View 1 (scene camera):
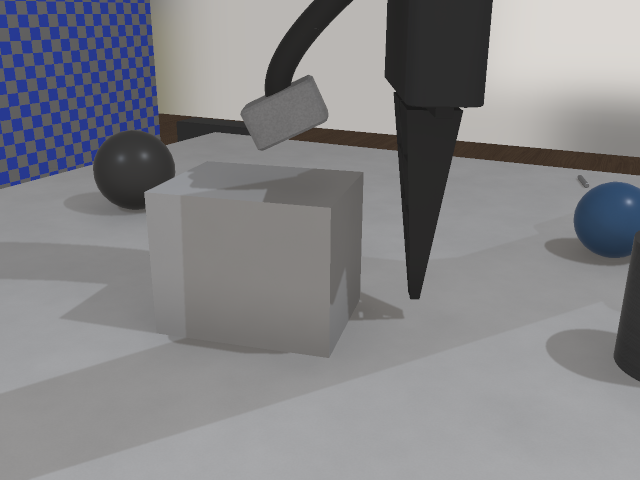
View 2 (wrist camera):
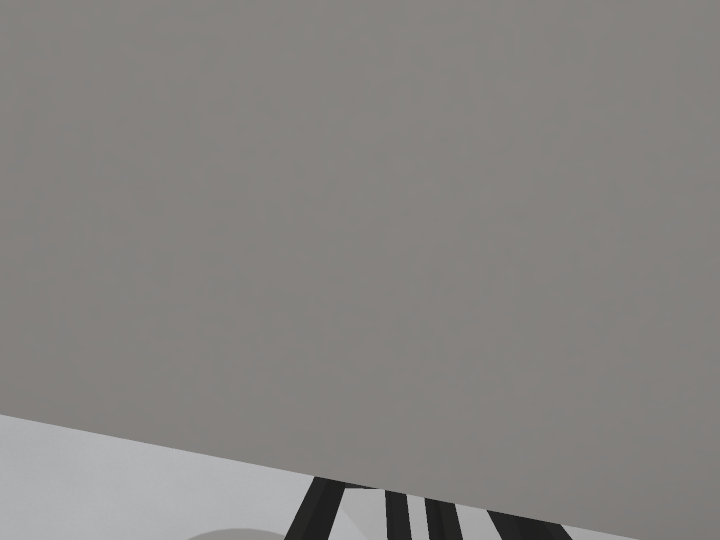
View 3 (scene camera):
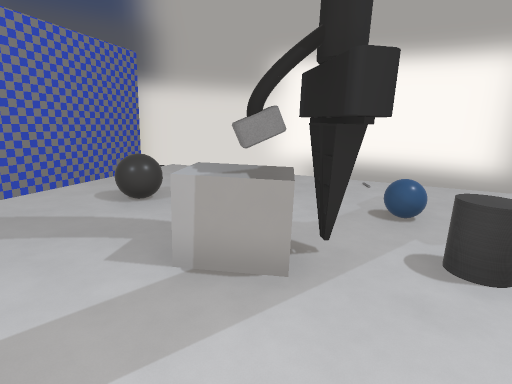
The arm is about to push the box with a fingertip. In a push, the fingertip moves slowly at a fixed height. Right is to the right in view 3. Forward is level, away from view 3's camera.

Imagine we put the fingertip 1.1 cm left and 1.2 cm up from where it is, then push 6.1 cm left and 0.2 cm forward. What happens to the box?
It slides, and turns counterclockwise by about 15° (seen from above).
